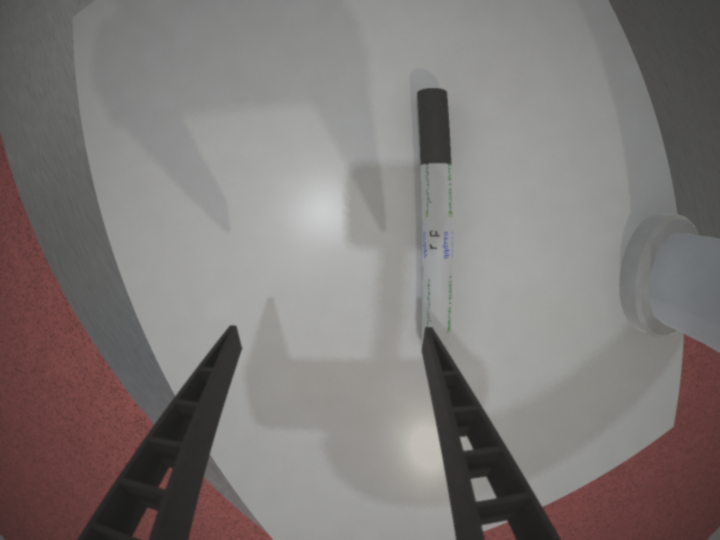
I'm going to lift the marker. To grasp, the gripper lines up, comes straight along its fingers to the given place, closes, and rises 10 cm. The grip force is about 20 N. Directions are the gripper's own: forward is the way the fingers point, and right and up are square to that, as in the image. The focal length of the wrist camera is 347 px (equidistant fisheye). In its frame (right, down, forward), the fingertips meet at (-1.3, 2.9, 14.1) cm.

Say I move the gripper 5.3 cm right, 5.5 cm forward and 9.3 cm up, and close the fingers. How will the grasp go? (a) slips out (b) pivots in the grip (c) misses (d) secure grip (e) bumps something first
c

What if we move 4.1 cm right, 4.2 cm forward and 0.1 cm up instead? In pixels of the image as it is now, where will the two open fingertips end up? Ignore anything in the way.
(338, 283) and (484, 283)

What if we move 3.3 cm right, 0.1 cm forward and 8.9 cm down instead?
(327, 447) and (456, 443)
